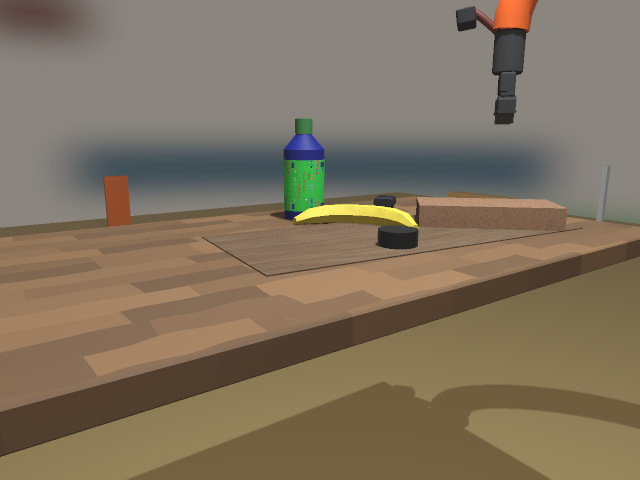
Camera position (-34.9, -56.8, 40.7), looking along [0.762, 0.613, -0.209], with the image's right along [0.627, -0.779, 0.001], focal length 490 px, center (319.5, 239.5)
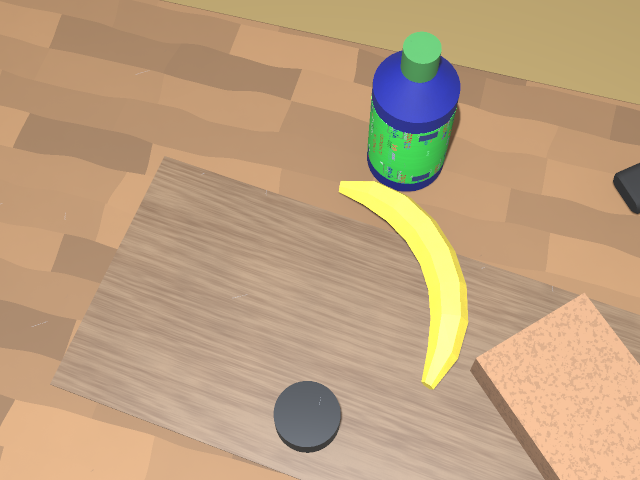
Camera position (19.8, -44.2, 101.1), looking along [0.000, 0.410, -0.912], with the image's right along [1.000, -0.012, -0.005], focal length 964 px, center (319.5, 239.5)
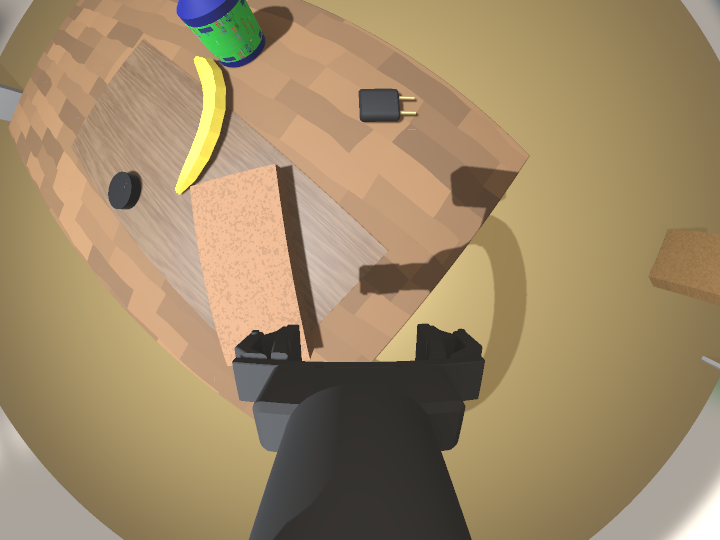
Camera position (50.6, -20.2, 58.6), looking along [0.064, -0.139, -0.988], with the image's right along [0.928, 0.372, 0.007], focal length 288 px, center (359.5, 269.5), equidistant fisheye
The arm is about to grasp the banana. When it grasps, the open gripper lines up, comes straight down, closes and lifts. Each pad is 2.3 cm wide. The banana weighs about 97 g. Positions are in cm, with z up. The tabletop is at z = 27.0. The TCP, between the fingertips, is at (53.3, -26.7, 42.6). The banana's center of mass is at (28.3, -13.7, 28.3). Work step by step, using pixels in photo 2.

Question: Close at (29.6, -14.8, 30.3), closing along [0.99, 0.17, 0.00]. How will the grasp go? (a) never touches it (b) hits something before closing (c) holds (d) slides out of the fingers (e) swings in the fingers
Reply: Open fingertips: (400, 273) and (486, 257)
Their height above the table: 3.3 cm
Way in: clear.
Between the pads: nothing. They close 0.6 cm short of it.
Answer: a
